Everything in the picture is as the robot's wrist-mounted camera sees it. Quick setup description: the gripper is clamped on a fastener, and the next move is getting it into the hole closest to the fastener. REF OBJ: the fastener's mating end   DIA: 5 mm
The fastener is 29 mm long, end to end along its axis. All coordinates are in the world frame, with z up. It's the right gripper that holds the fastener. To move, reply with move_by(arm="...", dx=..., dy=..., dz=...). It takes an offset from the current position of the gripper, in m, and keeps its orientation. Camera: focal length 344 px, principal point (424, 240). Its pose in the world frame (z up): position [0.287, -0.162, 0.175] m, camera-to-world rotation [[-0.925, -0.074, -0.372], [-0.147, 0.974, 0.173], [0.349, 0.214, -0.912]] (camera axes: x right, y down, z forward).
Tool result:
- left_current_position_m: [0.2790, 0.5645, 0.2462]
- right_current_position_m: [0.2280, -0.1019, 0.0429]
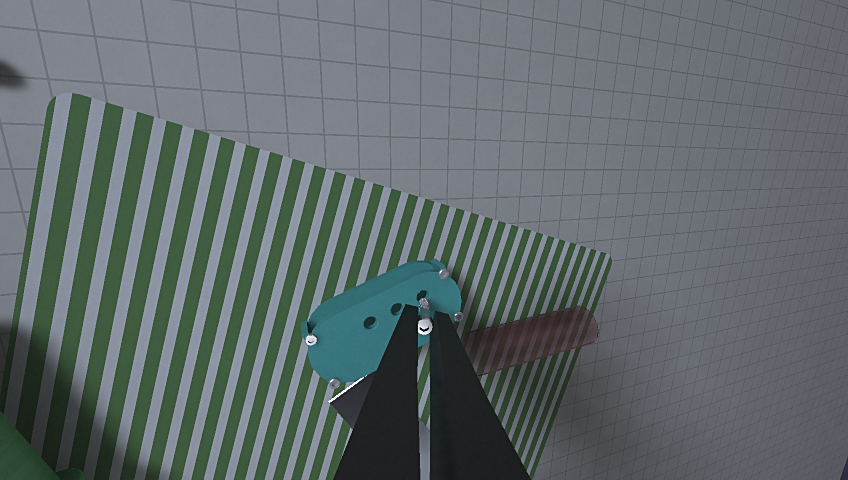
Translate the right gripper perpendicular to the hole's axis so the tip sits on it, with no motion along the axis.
move_by(arm="right", dx=-0.0006, dy=-0.0015, dz=0.0000)
